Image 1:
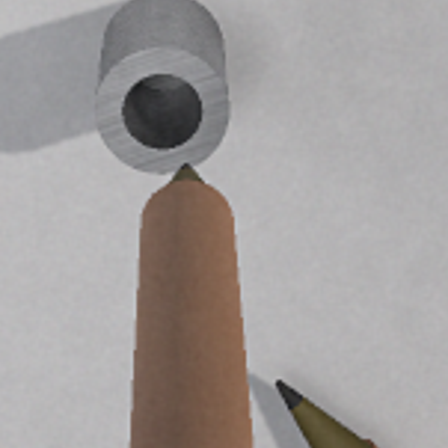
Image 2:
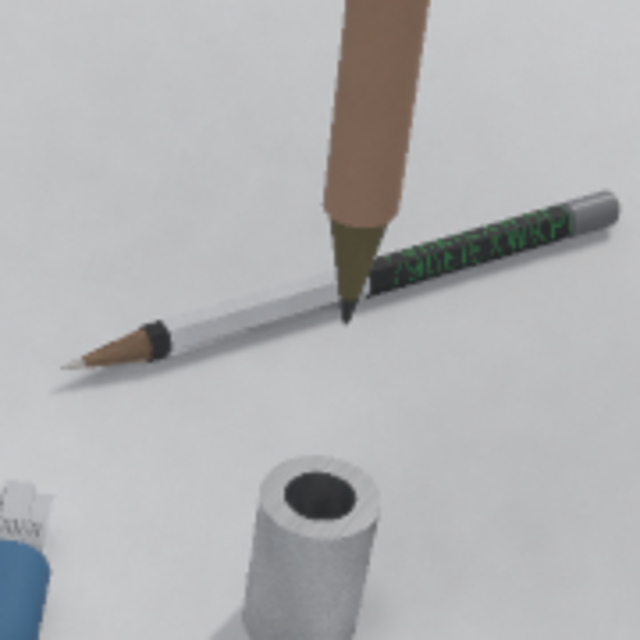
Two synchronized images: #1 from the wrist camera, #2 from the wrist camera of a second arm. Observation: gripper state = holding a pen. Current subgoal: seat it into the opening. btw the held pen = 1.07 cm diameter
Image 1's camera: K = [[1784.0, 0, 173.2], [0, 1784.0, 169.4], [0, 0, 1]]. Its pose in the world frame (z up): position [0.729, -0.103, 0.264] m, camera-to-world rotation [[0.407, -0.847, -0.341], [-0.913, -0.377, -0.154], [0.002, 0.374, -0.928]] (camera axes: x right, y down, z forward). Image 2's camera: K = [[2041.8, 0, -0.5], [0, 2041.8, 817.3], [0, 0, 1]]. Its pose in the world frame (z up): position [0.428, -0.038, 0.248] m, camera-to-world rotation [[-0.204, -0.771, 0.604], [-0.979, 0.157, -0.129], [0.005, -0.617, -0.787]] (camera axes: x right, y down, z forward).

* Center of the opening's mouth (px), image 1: [162, 111]
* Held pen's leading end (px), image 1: [186, 167]
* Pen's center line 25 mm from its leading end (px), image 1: [187, 241]
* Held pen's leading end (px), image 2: [345, 322]
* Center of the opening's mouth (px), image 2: [320, 496]
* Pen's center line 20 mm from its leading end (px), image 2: [361, 203]
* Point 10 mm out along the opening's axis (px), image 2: [328, 447]
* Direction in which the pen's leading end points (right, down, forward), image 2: [0.02, 0.64, 0.76]
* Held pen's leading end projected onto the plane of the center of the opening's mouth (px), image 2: [319, 475]
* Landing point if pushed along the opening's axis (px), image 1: [184, 87]

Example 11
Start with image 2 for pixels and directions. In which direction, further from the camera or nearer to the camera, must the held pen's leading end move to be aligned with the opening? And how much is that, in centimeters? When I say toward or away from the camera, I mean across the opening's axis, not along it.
0.47 cm nearer

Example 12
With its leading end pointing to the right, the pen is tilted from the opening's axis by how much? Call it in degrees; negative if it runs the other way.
1.9

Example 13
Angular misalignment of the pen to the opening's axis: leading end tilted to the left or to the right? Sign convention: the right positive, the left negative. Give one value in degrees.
1.9

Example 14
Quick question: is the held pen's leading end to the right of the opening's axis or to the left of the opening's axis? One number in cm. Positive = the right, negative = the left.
-0.06

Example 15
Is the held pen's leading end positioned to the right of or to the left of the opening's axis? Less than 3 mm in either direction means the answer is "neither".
neither
